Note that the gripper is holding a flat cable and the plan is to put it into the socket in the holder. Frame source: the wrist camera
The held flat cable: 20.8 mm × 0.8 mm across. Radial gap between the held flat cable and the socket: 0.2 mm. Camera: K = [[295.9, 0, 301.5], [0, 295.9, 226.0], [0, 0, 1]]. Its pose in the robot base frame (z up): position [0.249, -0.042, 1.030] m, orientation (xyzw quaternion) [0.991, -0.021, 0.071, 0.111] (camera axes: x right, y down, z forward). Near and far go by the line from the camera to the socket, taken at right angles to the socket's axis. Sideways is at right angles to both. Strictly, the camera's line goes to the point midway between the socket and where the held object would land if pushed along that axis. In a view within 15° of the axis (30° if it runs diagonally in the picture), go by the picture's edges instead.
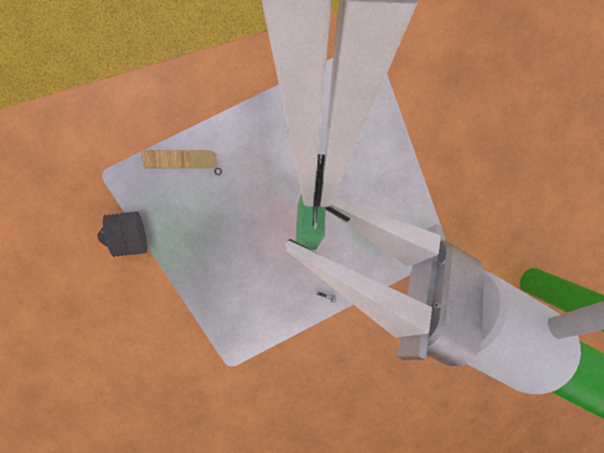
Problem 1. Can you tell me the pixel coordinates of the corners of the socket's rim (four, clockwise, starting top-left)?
[313, 196], [315, 196], [314, 226], [312, 225]
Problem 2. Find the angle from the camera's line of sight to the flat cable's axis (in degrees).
36°
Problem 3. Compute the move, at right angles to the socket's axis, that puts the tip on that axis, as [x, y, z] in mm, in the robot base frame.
[0.5, 5.1, -4.0]
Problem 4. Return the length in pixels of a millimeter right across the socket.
1.6
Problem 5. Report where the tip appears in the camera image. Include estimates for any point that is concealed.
[315, 218]
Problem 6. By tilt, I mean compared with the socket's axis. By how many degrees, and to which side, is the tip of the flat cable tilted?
13° to the right
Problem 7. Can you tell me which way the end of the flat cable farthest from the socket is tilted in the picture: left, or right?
Left
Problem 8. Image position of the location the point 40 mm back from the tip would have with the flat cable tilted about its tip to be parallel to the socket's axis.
[333, 182]
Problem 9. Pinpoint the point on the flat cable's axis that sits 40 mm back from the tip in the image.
[319, 171]
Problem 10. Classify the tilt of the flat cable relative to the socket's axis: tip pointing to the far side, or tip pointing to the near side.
Near side
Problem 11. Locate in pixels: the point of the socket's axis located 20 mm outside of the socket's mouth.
[321, 194]
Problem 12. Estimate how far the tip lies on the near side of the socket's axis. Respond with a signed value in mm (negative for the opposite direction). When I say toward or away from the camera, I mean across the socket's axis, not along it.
+5.8
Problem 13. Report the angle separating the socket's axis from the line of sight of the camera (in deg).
31°
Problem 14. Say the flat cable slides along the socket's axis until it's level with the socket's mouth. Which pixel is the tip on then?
[314, 219]
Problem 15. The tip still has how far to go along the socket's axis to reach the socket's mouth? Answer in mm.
1.7 mm
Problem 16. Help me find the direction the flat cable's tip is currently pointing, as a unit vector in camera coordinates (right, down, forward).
[-0.02, 0.57, 0.82]
